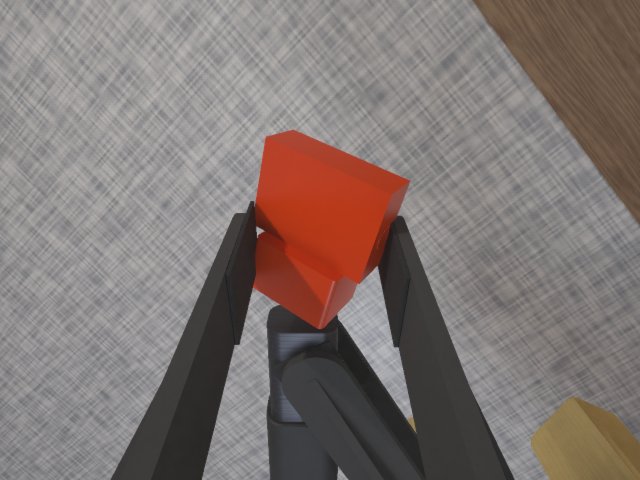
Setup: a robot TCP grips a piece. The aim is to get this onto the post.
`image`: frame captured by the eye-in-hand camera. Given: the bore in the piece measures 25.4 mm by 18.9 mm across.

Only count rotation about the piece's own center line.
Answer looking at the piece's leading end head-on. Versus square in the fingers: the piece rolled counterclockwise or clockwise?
counterclockwise
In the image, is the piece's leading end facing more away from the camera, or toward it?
away
